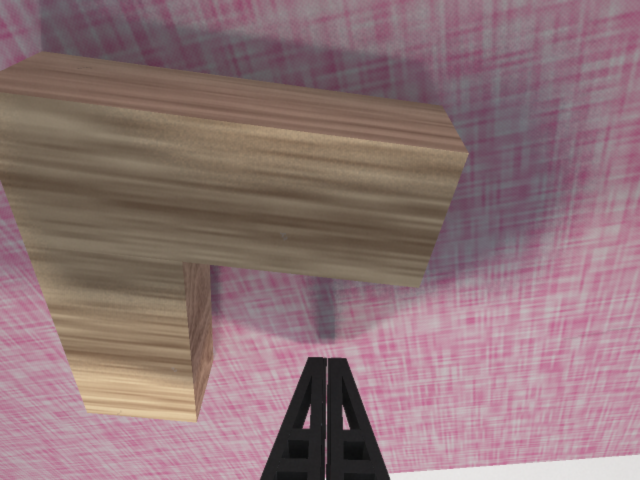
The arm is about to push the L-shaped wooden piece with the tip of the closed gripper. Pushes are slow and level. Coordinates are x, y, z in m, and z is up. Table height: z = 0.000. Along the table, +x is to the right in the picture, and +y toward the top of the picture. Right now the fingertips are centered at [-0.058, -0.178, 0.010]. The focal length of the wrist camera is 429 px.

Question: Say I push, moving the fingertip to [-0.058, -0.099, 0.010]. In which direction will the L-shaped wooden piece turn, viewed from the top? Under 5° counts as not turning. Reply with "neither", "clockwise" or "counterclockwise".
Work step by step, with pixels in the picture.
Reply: The push goes from [327, 369] to [330, 68].
In the picture, it goes mostly up.
The center of mass is at [189, 245].
The push's line passes right of the center of mass.
Pushing up, right of the center of mass, turns it counterclockwise.
Answer: counterclockwise
